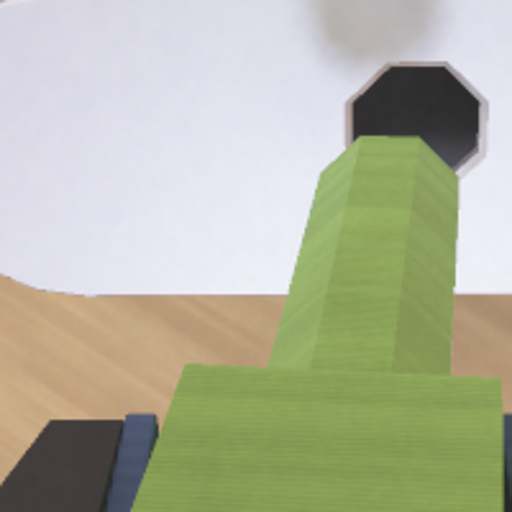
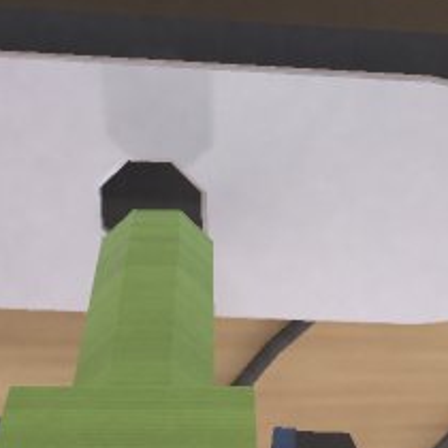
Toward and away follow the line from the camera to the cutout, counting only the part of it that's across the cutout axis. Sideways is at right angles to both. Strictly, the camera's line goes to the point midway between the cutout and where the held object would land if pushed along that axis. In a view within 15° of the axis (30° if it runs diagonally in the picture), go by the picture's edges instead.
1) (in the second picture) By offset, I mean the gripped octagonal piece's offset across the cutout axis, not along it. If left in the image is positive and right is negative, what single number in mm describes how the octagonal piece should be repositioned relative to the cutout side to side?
+3.4 mm
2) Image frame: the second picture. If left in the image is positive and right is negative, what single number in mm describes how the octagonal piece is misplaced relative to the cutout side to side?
-3.4 mm
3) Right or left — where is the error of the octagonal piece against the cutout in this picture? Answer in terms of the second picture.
Right
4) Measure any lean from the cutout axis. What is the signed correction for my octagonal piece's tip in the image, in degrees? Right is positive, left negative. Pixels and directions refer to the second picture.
5.7°
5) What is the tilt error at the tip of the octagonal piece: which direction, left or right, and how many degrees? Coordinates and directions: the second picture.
Left, 5.7°
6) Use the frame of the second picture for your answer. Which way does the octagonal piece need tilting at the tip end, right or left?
Right
